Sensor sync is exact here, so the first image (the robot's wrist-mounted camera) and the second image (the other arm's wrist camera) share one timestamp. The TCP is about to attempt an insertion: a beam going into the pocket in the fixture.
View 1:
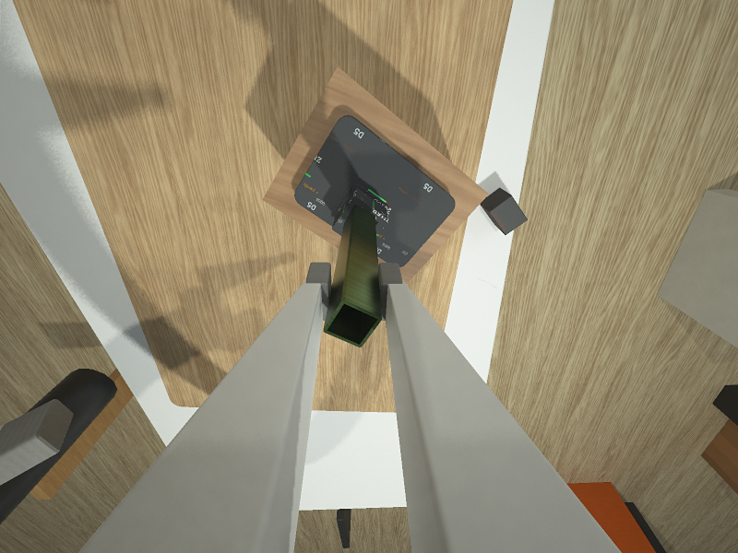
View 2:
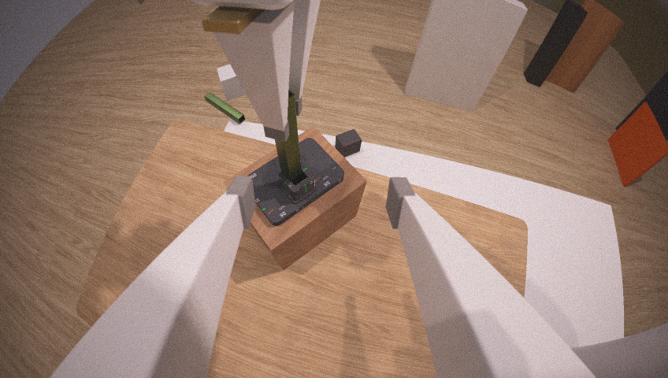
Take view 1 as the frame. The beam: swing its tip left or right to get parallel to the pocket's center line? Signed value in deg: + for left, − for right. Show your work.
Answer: Tip at (359, 219)
50 mm back along its center line: (357, 253)
If it were straight, that would be at (357, 253)
The difference has a component of 0.0 px right
At about 2.05 px/mm, that's 0.0 / 2.05 = 0.0 mm
Its tail end leans asin(0.0 / 50) = 0° that way
Answer: 0
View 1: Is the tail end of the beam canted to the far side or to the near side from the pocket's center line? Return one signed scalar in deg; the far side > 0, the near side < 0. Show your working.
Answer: If it were straight, the beam would be seen about 19° from end-on
It's seen about 19° from end-on
Its tail end leans 19 - 19 = 0°
Answer: 0
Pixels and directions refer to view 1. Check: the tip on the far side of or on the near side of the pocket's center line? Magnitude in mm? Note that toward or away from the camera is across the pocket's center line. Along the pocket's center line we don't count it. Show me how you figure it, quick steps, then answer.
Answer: View 1: tip at (359, 219), pocket at (360, 224)
View 2: tip at (291, 172), pocket at (296, 175)
Let g be the gap along the axis, d the offset away from view 1's camera, and s the offset to the right in view 1
s ≈ -0.7 mm
In view 1 it looks -3.0 mm out along the axis: 0.34 g + 0.94 d = -3.0
In view 2 it looks 3.9 mm out along the axis: 0.51 g - 0.42 d + 0.75 s = 3.9
Solving: g = 4.7 mm, d = -4.9 mm
Answer: Near side, 4.9 mm
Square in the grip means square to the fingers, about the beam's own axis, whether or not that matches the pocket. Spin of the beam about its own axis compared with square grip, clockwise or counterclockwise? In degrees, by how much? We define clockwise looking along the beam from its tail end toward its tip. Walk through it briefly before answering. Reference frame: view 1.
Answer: Across its tip, its midline runs from (348, 214) to (369, 225)
Square in the fingers, that would run from (347, 219) to (371, 220)
So it's rolled about 28° clockwise
Answer: Clockwise, 28 degrees
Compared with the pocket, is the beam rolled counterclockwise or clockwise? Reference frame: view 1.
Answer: Counterclockwise
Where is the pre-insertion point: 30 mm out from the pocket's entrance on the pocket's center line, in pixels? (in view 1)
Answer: (359, 243)
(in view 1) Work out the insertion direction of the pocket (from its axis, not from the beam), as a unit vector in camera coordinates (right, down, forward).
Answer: [0.00, -0.49, 0.87]
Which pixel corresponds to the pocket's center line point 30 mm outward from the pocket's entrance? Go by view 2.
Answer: (294, 159)
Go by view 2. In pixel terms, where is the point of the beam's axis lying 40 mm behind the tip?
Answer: (287, 148)
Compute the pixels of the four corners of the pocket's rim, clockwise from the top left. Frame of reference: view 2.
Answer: (285, 174), (298, 166), (307, 176), (294, 185)
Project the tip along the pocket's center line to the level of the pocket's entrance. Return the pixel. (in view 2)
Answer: (291, 174)
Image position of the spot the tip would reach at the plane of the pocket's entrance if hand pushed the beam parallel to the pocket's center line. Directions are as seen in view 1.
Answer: (359, 217)
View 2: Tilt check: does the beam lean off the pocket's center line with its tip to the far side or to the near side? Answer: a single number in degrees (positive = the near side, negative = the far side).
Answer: 0
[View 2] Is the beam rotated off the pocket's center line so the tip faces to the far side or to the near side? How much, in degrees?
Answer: 0 degrees
